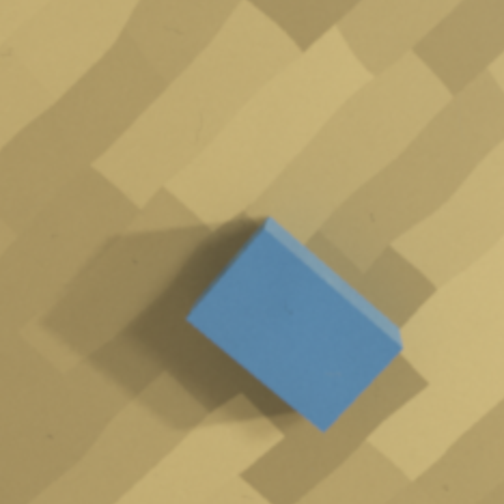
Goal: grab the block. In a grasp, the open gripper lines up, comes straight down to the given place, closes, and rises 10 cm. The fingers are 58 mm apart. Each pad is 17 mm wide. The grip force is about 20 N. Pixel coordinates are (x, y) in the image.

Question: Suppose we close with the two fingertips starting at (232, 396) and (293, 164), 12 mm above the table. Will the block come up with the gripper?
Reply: Yes.
